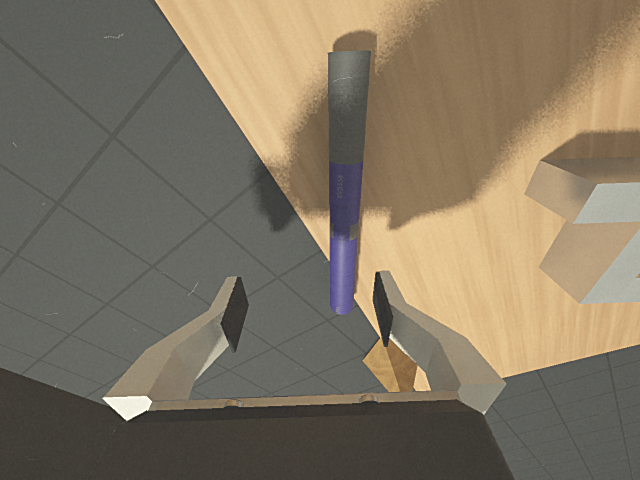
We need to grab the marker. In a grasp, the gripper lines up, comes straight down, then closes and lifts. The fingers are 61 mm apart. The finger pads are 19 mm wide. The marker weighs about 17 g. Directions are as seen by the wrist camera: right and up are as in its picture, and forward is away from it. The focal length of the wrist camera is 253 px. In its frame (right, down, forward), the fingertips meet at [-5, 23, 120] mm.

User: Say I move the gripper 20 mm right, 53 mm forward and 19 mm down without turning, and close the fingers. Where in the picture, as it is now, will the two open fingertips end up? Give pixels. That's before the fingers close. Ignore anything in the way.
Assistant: [297, 303] and [386, 300]

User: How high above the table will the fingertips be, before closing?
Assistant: 7 mm

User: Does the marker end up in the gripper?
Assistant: Yes
